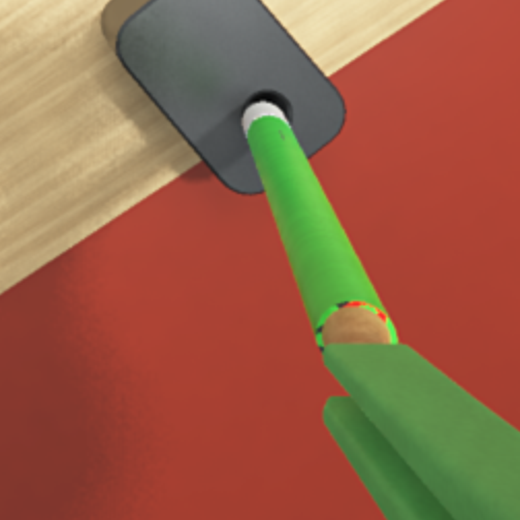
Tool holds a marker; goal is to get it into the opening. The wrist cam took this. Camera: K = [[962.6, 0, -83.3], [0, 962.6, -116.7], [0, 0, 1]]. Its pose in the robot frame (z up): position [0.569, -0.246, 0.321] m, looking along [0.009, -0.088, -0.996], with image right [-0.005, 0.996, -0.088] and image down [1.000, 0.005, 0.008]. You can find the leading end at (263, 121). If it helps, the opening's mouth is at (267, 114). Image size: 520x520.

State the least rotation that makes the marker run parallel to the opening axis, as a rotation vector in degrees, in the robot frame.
[-9, -1, 0]

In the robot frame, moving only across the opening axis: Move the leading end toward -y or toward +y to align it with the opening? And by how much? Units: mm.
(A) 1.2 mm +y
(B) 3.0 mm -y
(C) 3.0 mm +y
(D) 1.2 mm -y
C

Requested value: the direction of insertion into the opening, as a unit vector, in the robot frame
[0.00, 0.00, -1.00]

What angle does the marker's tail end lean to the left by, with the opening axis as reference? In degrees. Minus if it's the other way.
8.7

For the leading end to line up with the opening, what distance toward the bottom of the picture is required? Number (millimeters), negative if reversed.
-0.2

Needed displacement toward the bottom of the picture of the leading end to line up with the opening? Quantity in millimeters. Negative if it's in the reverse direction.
-0.2

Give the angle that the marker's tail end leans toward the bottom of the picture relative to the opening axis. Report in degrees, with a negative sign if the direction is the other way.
0.8
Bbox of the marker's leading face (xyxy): [245, 105, 281, 138]
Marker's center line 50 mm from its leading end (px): (289, 182)
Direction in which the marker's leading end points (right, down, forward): [0.24, -0.02, 0.97]
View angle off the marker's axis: 15.6°
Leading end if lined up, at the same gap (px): (274, 121)
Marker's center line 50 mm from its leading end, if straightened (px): (325, 180)
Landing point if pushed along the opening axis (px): (256, 115)
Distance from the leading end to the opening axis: 3.0 mm
